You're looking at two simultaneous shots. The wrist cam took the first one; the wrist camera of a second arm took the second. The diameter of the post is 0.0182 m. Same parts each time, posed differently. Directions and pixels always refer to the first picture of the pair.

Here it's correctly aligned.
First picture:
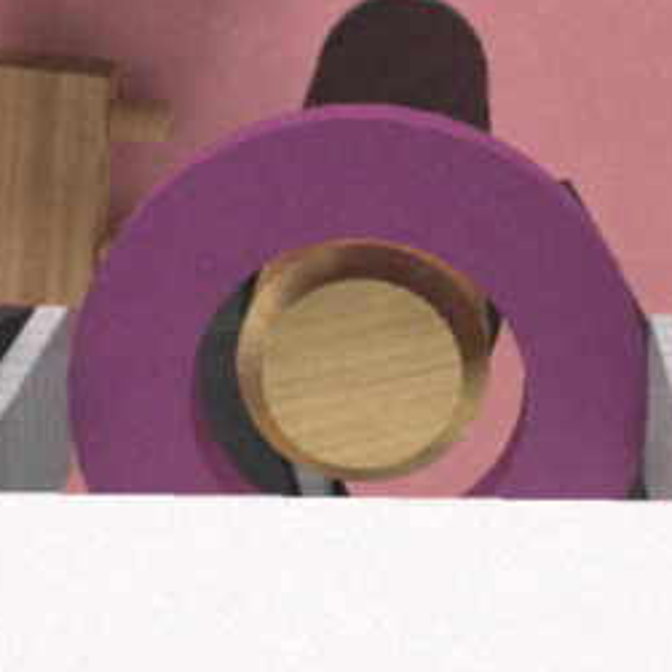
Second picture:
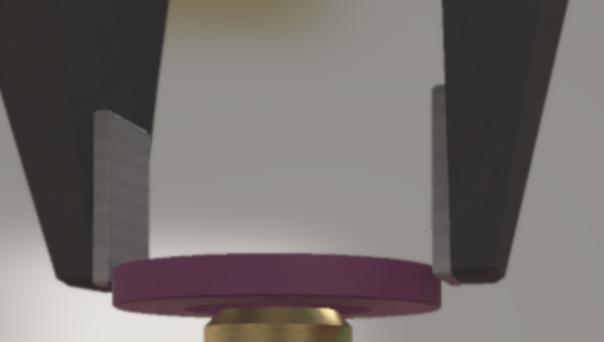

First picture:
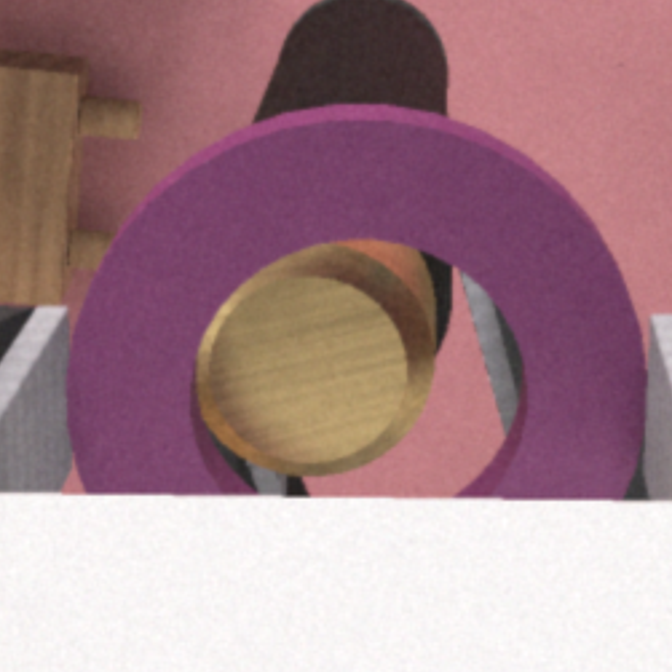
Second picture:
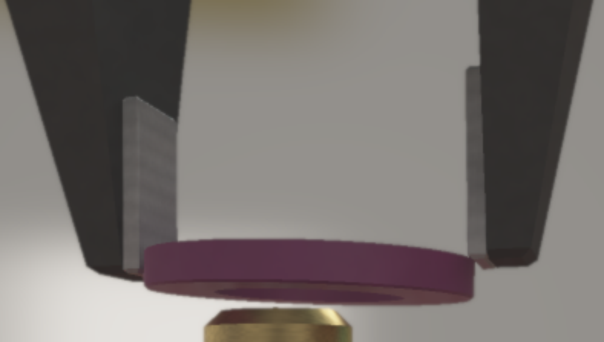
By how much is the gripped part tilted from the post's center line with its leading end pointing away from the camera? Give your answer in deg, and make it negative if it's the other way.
0
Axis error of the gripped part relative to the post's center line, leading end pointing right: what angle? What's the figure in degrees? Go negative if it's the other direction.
-2
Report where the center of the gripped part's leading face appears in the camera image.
(359, 375)
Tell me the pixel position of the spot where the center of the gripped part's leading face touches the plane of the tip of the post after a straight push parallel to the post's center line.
(360, 365)

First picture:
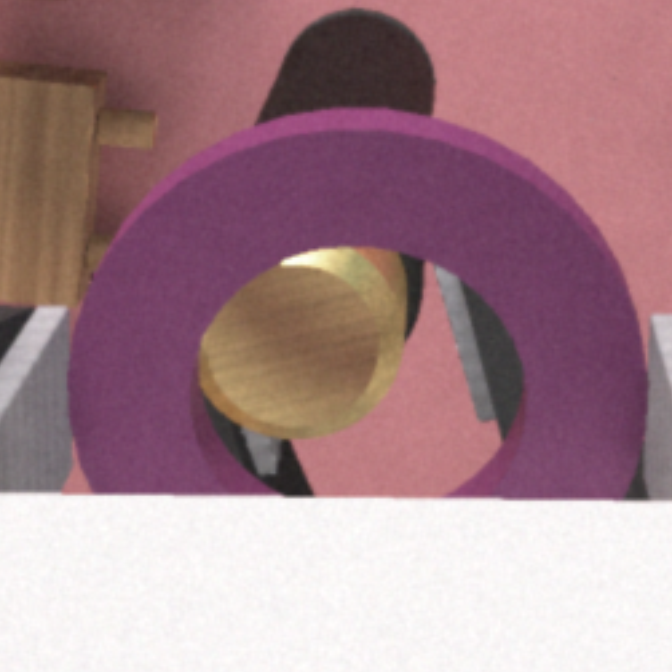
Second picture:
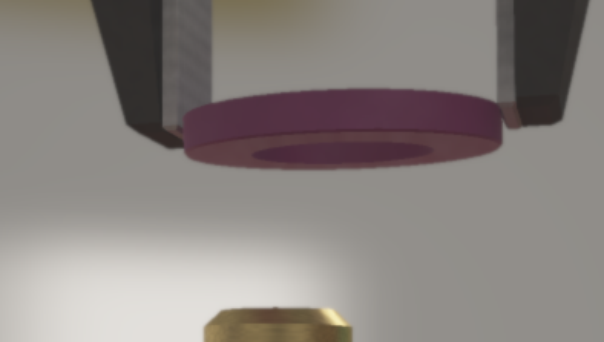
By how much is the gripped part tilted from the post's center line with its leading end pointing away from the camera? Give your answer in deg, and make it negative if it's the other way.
-6
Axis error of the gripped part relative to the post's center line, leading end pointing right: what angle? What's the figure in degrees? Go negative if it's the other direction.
-1
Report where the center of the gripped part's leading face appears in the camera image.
(361, 371)
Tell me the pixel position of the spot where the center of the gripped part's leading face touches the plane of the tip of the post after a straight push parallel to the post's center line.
(374, 280)

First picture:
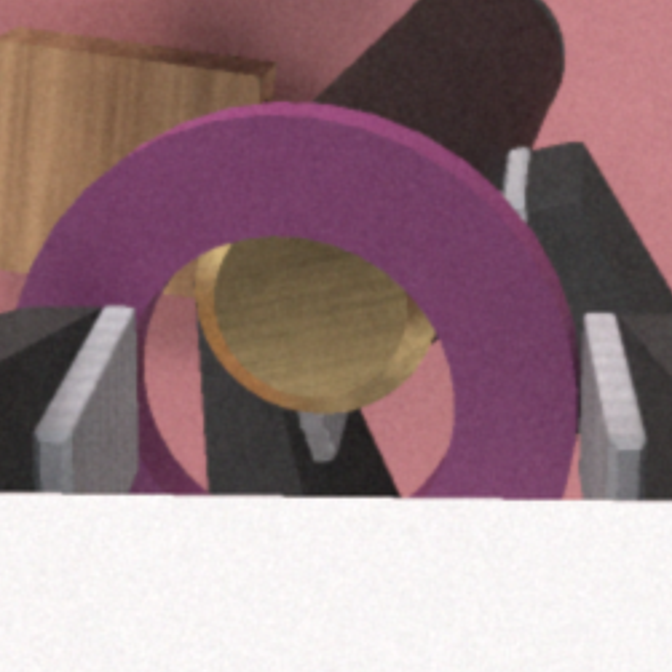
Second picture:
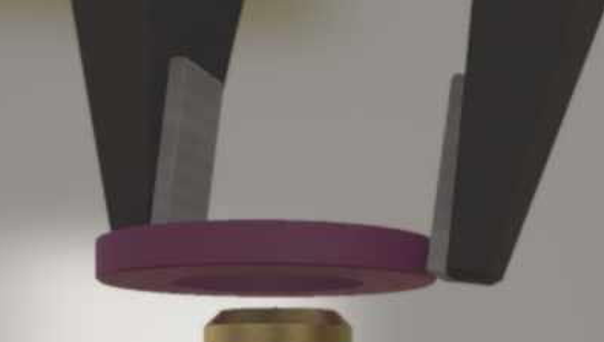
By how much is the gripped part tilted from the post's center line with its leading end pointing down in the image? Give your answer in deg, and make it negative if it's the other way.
0
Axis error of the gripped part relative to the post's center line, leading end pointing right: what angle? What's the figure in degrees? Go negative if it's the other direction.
0
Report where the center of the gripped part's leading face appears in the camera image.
(301, 375)
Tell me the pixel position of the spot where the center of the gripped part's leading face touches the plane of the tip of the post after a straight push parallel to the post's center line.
(310, 361)

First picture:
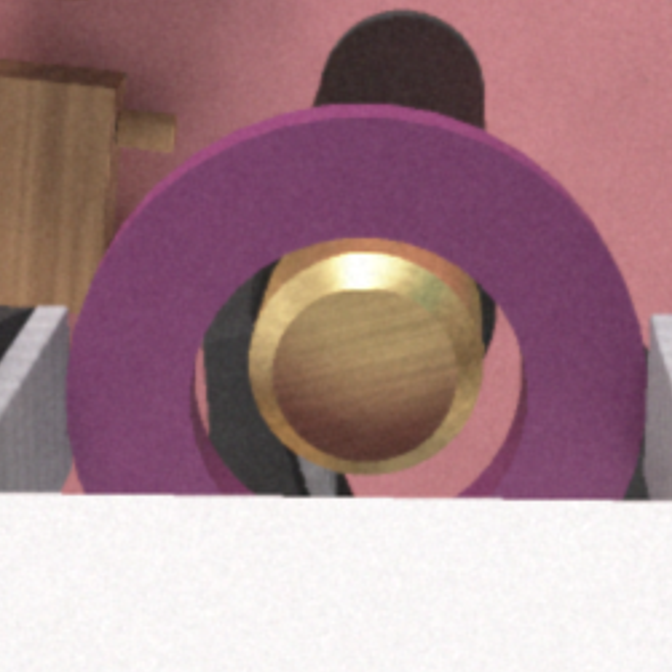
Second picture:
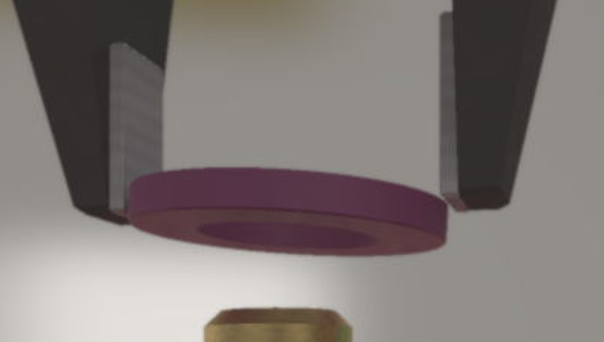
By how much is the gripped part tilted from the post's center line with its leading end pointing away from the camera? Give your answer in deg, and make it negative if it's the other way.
1
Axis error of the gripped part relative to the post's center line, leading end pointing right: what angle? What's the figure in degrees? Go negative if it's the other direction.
-3
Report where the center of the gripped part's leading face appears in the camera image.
(359, 376)
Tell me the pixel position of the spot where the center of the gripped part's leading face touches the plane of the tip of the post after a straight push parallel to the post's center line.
(366, 328)
